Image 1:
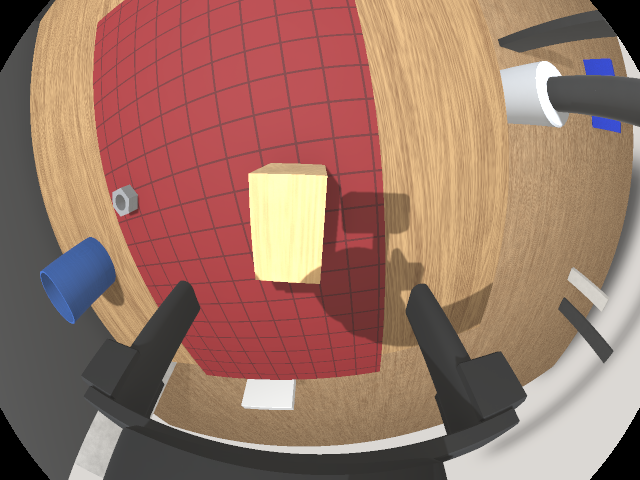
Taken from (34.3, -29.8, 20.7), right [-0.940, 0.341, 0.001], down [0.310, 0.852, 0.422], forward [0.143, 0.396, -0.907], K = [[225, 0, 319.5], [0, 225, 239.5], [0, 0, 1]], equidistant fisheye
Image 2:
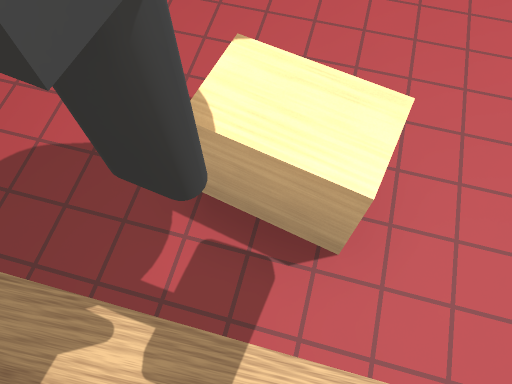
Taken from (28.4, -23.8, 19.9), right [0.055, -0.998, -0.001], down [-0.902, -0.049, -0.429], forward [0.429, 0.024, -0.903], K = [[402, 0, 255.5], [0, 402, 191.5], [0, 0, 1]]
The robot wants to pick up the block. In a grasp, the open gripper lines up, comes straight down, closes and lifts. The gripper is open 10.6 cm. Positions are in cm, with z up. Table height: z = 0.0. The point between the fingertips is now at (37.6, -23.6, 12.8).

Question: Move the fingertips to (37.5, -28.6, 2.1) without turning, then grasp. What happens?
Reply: It's held firmly, and lifts cleanly.

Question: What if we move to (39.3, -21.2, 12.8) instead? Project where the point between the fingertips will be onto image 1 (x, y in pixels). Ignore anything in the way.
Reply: (287, 341)

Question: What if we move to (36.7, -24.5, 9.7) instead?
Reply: (311, 252)
